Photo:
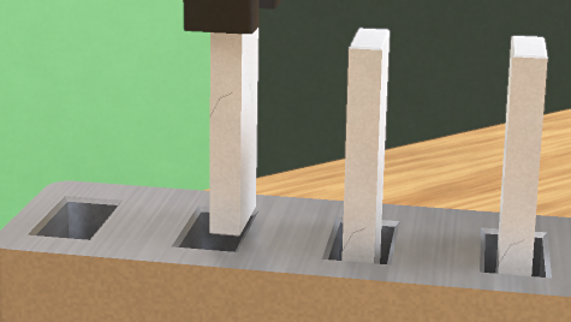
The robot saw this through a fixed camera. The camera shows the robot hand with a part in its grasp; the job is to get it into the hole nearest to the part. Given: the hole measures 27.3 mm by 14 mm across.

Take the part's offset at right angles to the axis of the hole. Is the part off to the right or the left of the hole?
It's off to the right.

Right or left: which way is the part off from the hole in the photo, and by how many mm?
Right, 4 mm

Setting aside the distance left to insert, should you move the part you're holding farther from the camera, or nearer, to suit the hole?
Nearer
